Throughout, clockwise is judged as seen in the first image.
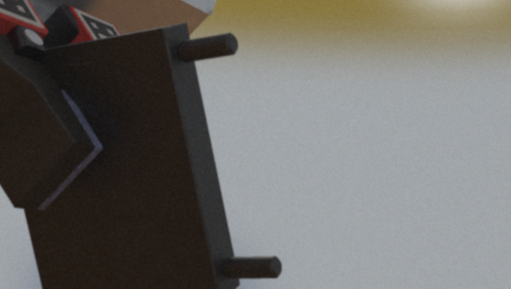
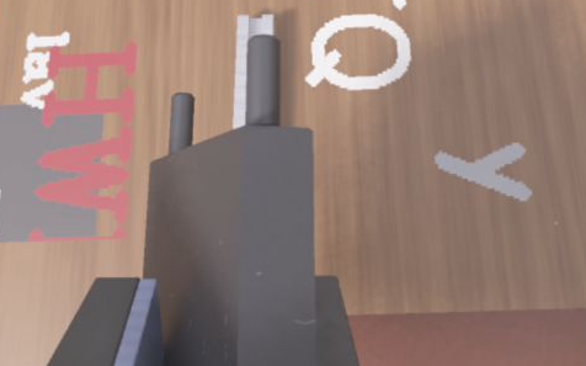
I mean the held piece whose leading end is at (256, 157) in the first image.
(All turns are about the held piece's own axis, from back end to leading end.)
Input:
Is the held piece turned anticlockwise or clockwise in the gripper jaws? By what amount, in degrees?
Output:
23° anticlockwise
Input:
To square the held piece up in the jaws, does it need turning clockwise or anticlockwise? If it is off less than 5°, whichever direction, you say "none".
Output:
Clockwise
